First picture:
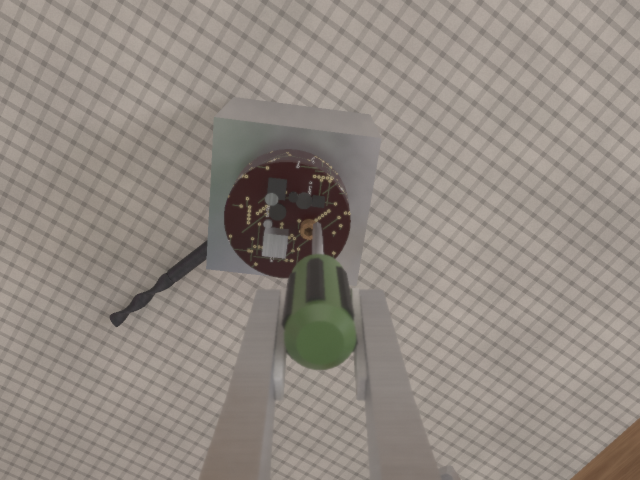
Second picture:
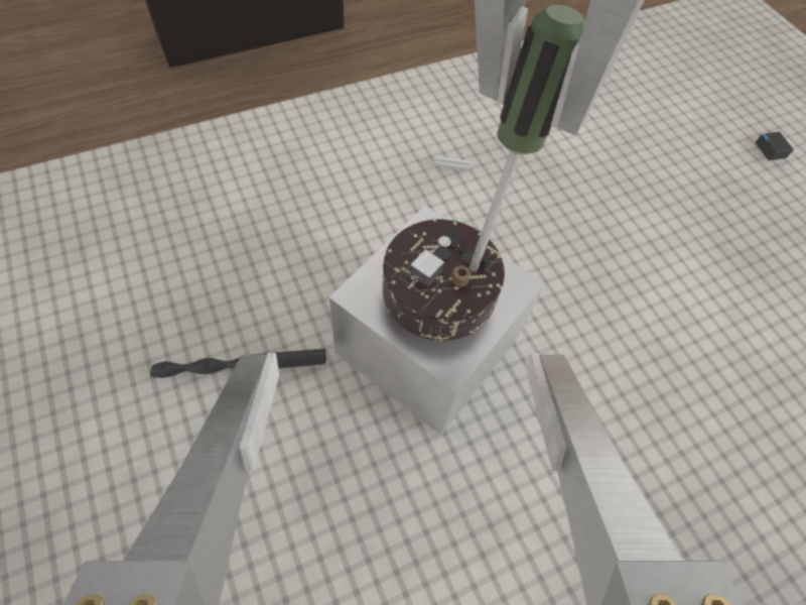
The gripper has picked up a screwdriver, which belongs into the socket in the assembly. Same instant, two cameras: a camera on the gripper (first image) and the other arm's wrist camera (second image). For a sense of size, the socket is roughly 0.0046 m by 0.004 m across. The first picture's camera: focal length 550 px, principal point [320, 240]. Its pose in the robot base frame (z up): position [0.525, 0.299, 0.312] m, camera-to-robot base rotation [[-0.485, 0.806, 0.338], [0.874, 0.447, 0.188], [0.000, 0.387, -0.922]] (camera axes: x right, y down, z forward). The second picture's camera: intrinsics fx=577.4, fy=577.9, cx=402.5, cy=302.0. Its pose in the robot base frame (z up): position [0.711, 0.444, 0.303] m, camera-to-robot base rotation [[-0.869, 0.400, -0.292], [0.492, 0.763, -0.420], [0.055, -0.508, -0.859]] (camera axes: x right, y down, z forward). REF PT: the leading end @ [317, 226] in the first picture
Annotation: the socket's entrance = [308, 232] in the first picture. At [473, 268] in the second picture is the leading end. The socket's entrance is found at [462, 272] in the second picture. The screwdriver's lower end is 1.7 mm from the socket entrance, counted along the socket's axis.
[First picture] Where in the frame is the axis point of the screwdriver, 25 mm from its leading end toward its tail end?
[317, 241]
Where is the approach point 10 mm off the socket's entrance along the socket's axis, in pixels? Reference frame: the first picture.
[308, 240]
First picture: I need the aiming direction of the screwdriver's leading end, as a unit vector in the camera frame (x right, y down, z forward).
[-0.01, -0.26, 0.97]
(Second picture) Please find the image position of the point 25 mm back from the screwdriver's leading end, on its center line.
[487, 230]
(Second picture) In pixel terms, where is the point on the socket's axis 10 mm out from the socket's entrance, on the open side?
[465, 259]
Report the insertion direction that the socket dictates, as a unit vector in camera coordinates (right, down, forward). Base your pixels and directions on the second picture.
[-0.06, 0.51, 0.86]
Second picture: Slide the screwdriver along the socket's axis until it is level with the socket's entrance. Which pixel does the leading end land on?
[472, 270]
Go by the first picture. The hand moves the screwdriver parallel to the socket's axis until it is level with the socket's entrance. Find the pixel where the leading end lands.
[317, 224]
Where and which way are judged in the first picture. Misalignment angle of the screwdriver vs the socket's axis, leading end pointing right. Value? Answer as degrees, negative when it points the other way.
0
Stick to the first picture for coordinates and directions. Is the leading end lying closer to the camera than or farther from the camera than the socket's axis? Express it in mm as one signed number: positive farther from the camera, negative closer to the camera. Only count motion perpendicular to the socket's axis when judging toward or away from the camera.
-4
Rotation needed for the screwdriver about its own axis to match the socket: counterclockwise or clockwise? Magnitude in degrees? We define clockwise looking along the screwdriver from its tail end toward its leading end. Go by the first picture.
Unclear from this view: somewhere between 19° clockwise and 10° counterclockwise. A closer look or another angle would help.
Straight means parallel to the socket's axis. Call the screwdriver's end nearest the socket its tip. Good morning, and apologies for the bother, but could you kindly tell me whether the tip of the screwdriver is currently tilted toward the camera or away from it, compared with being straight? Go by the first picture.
Away
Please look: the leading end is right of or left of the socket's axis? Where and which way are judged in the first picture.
Right
